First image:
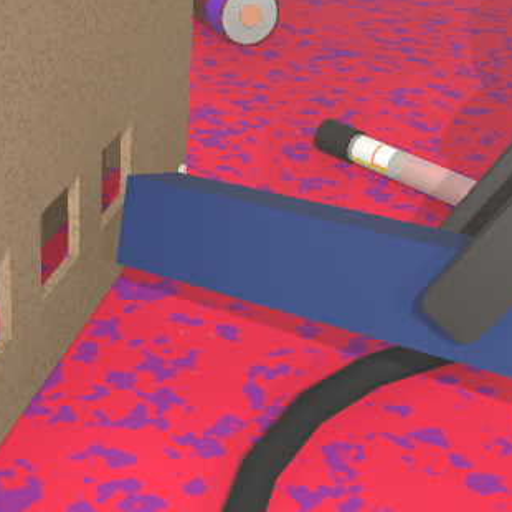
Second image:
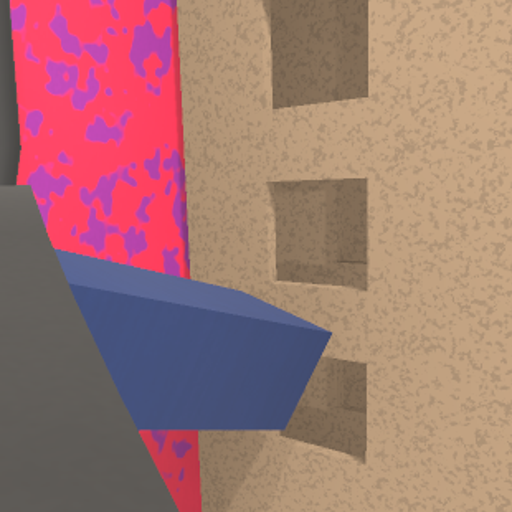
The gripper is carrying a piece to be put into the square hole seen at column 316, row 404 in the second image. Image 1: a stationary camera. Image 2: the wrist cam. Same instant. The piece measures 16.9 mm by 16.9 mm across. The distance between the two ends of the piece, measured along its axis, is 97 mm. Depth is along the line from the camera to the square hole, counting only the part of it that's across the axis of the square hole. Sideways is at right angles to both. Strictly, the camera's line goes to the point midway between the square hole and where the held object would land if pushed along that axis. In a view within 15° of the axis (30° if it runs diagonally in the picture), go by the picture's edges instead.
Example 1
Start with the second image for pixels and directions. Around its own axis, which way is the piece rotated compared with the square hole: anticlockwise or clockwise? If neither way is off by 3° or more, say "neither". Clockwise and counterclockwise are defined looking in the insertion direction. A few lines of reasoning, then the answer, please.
Across its tip, its midline runs from (240, 404) to (285, 310)
Matched to the square hole, that would run from (254, 409) to (270, 307)
So it's rolled about 18° clockwise
Final answer: clockwise
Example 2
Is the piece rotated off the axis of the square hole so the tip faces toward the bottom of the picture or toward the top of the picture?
down
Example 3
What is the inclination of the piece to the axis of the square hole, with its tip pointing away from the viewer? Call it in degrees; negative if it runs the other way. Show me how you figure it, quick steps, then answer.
Tip at (262, 358)
30 mm back along its center line: (151, 345)
If it were straight, that would be at (132, 409)
The difference has a component of 36.4 px toward the viewer
At about 4.97 px/mm, that's 36.4 / 4.97 = 7.3 mm
Its tail end leans asin(7.3 / 30) = 14° that way, so its tip points away from the viewer
Final answer: 14
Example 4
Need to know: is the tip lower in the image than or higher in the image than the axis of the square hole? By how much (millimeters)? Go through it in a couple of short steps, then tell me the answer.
Tip at (262, 358), square hole at (316, 404)
Gap along the axis ≈ 10.4 mm
Pushed straight in, it lands at (299, 343)
Its miss has a component of 62.1 px toward the top of the picture
Scale that way ≈ 6.03 px/mm
Offset = 62.1 / 6.03 = 10.3 mm
Final answer: higher, 10.3 mm
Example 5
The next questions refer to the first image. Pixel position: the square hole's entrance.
(116, 174)
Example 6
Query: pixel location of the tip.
(148, 215)
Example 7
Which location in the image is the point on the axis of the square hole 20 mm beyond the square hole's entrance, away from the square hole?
(209, 189)
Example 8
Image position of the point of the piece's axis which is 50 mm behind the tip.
(383, 275)
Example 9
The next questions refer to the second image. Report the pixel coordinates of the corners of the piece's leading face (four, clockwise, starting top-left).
(241, 291), (332, 332), (284, 430), (200, 380)
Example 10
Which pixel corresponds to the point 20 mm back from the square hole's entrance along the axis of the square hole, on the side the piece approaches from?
(242, 439)
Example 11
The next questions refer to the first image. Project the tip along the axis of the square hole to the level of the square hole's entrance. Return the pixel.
(98, 207)
